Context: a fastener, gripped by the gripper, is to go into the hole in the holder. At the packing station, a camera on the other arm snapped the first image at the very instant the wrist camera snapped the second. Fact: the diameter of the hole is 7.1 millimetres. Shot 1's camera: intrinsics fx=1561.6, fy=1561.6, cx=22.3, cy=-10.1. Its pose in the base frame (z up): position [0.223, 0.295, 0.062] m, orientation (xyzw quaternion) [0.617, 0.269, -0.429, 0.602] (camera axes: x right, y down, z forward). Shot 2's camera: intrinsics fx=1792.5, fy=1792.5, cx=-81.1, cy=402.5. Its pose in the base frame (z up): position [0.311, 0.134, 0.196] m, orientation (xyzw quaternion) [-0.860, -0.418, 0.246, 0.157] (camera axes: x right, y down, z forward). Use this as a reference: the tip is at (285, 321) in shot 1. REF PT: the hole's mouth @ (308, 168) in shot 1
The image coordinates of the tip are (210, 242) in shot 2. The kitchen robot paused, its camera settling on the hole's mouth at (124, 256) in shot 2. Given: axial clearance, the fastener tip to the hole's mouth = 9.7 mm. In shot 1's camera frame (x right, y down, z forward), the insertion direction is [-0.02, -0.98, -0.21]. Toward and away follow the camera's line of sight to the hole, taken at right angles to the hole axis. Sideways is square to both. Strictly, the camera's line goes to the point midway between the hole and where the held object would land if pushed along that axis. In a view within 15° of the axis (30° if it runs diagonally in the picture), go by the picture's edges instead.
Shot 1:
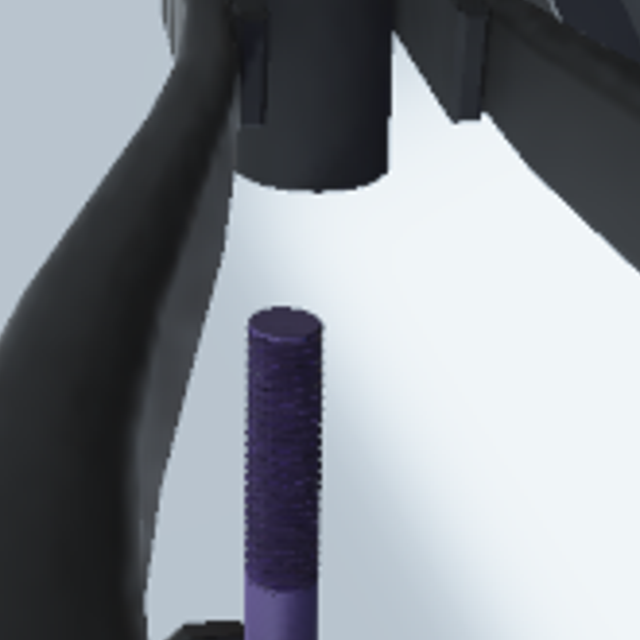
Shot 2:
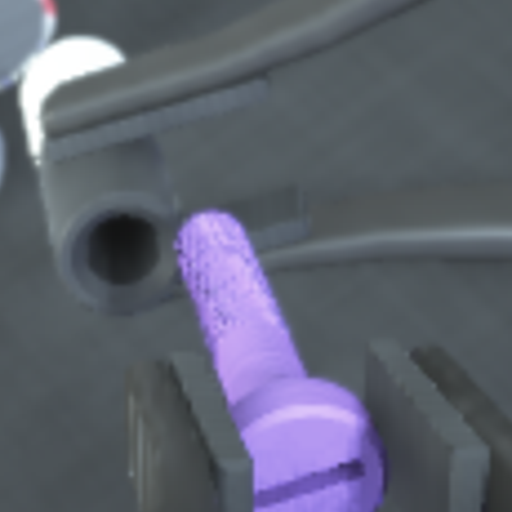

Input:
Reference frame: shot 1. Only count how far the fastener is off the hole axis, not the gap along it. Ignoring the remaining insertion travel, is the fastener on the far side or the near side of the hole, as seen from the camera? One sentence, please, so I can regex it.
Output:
It is on the near side.
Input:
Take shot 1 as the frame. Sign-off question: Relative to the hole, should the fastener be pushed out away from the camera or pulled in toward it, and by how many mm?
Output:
Out away from the camera, 7.9 mm
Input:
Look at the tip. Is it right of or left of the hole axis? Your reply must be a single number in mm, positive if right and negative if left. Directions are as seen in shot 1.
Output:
-1.6
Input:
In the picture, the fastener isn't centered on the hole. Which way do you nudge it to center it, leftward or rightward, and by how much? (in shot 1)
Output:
Rightward, 1.6 mm
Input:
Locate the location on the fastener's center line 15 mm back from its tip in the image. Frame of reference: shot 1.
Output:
(282, 499)
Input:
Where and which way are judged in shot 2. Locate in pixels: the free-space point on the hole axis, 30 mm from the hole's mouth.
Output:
(168, 412)
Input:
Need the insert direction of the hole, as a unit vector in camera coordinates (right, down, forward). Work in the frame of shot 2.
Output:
[-0.01, -0.47, 0.88]
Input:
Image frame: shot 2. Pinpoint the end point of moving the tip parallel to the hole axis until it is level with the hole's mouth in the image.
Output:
(193, 200)
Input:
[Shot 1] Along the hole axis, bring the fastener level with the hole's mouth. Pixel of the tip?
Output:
(287, 200)
